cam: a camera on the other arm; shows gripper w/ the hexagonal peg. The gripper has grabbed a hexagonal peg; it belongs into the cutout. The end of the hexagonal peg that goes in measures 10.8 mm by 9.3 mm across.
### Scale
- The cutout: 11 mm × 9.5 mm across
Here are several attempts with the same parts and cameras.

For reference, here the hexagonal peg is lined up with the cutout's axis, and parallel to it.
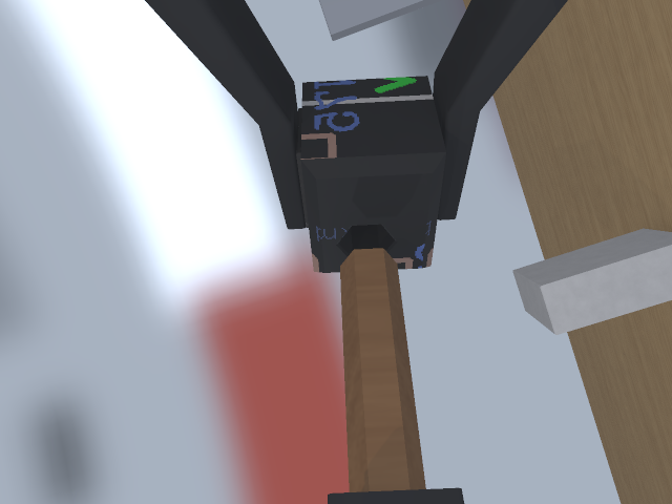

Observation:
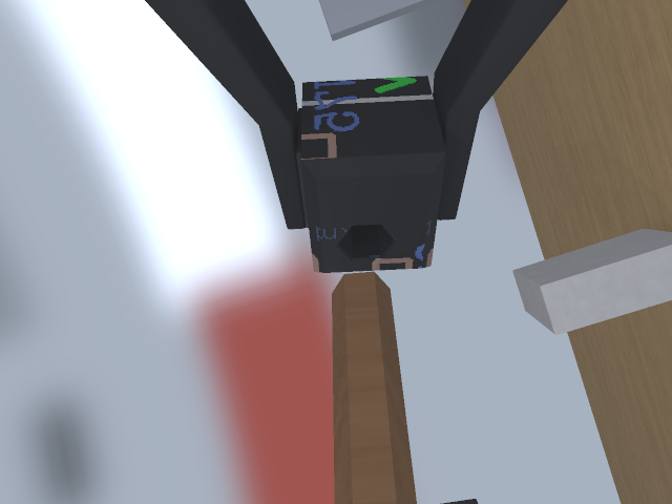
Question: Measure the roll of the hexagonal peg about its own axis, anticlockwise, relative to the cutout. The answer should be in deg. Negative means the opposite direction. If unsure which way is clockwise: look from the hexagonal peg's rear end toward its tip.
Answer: 3.0

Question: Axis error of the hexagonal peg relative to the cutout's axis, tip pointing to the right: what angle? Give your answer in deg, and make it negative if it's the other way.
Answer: 0.0

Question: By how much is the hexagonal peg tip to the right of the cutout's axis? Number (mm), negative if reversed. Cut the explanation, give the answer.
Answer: -1.8

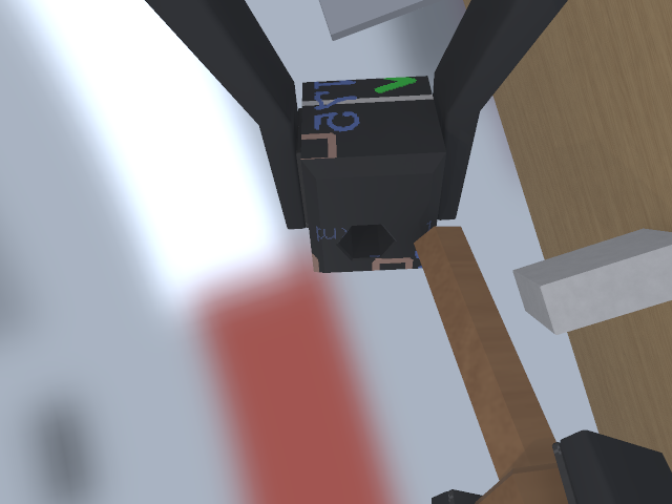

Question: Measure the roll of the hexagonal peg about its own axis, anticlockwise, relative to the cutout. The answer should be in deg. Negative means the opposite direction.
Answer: -13.7

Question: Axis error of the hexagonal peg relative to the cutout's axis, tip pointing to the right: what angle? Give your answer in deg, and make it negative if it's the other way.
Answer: -8.5

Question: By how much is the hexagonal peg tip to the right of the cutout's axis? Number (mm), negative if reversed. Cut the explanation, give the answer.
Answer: 13.8
